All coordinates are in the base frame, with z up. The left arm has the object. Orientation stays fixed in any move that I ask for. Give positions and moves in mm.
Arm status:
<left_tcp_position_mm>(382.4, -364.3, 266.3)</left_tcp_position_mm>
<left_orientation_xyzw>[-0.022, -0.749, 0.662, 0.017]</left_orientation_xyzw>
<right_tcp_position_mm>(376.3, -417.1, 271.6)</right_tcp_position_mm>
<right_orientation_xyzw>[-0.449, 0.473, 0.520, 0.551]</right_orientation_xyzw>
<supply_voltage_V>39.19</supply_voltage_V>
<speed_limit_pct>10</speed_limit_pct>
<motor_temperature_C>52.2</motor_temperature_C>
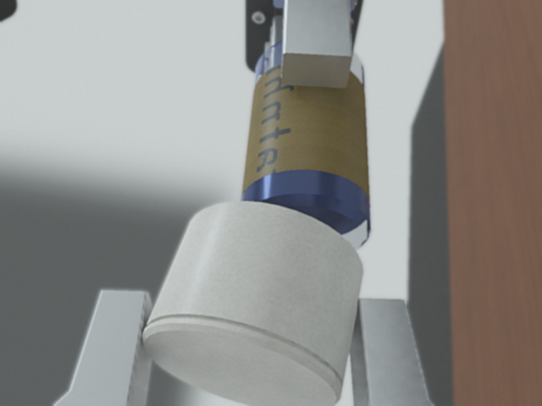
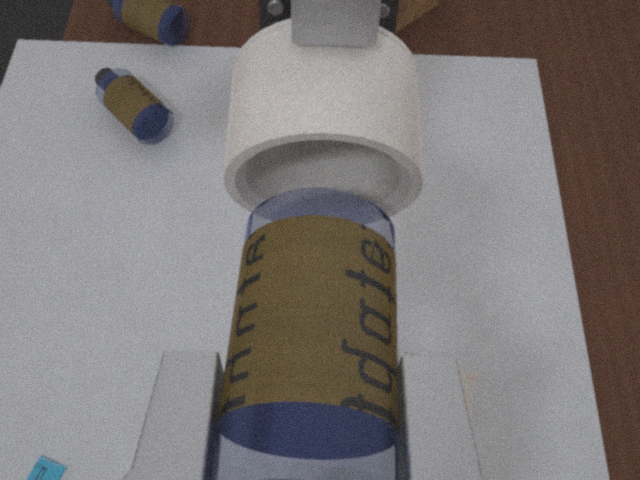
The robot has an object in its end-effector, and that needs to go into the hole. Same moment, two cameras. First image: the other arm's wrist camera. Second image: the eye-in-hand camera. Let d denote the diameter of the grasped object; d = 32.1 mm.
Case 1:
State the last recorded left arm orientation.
[-0.022, -0.749, 0.662, 0.017]
